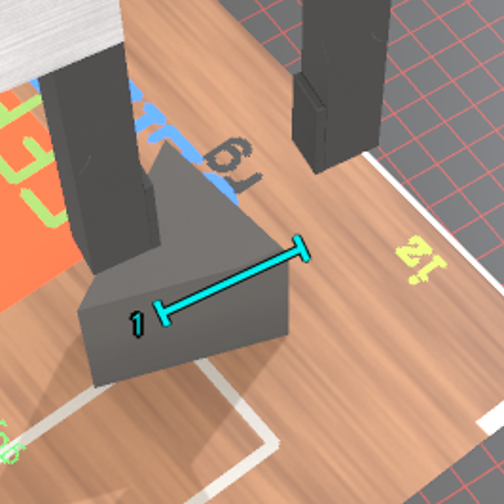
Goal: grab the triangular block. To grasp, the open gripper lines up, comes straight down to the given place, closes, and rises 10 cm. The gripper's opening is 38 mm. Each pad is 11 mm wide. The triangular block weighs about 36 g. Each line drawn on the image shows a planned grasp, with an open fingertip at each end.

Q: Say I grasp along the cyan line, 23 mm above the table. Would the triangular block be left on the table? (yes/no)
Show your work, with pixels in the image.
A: Open fingertips: [161, 313] and [301, 248]
Way in: a finger hits the triangular block at [88, 289].
Answer: yes
